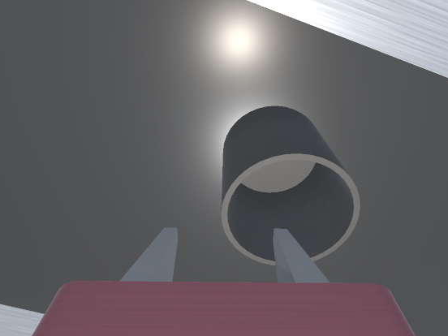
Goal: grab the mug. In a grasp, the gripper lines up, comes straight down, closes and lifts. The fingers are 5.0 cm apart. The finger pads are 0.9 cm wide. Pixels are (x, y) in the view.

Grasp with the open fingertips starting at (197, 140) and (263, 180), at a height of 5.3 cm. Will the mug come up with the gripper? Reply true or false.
true
